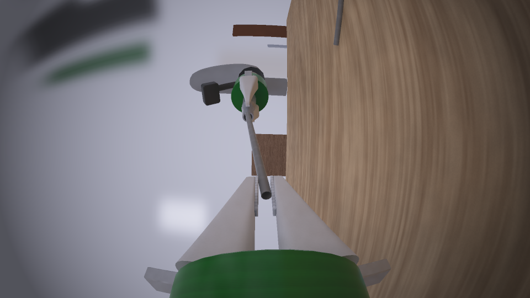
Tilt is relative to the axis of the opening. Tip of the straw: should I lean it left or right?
Right.

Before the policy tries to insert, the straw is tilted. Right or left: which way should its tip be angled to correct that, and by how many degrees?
Right, 5 degrees

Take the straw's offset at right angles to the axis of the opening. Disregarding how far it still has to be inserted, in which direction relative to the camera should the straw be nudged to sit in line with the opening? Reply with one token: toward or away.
away

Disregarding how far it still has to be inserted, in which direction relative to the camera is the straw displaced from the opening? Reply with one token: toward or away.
toward

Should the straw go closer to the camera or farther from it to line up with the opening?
Farther

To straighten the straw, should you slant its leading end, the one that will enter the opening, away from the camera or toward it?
toward

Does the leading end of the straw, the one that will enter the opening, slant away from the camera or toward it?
away

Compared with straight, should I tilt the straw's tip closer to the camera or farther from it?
Closer to the camera.
